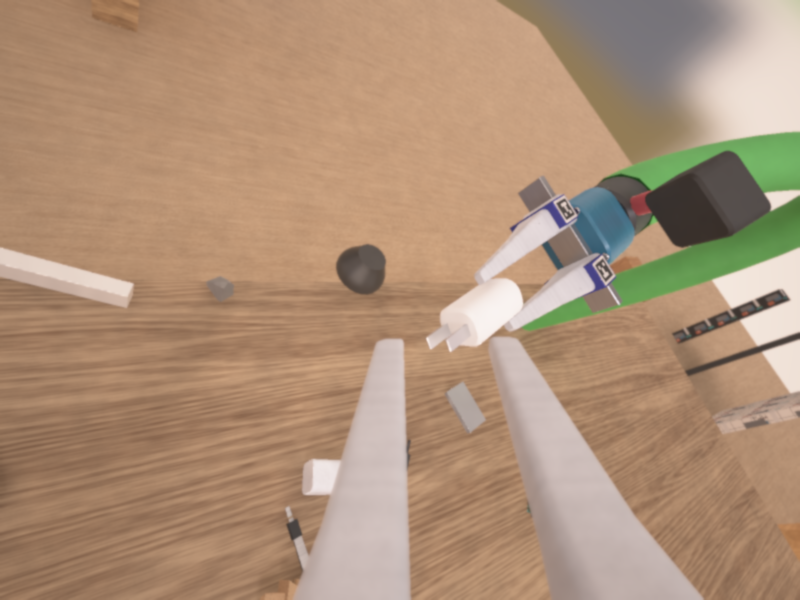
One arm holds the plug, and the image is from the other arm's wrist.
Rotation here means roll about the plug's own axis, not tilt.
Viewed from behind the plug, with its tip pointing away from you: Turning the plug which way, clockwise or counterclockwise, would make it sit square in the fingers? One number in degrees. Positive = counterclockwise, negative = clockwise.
-20

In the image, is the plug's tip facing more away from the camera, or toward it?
toward

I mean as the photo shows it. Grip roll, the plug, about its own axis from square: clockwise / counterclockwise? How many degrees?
20° clockwise
